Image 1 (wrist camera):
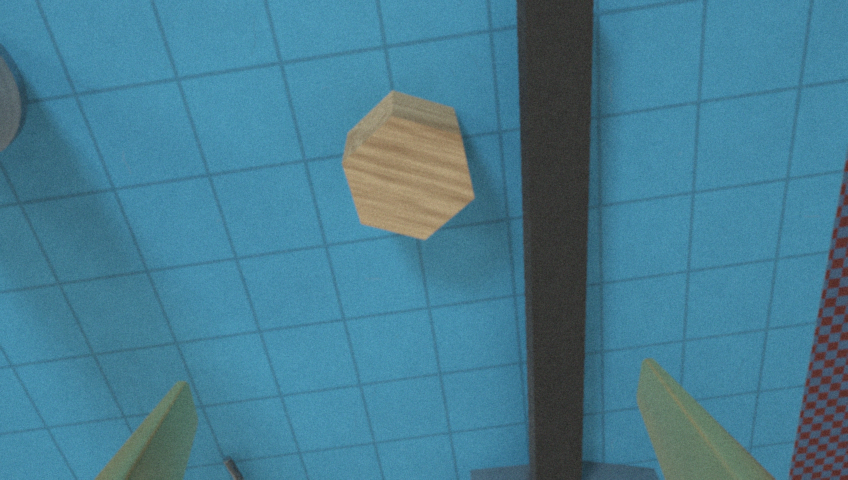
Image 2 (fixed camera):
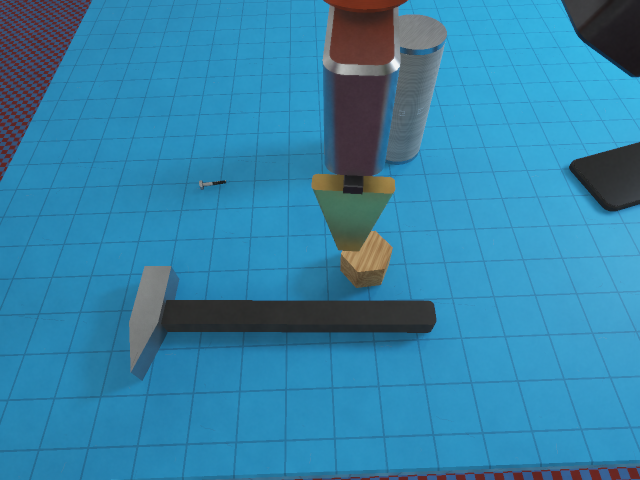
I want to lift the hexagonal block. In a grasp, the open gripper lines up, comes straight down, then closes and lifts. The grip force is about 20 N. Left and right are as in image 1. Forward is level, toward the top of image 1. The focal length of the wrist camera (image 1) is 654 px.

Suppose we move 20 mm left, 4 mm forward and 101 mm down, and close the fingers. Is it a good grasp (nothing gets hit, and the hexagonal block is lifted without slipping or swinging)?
Yes

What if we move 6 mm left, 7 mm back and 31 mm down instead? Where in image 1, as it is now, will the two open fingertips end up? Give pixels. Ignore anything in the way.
(207, 342) and (577, 324)

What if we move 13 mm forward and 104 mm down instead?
(266, 171) and (550, 159)

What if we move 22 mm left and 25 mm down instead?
(132, 335) and (523, 316)

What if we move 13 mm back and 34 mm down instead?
(233, 352) and (593, 335)

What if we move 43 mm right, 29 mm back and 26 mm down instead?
(388, 410) and (741, 392)

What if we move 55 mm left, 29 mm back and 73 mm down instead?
(104, 322) and (400, 308)
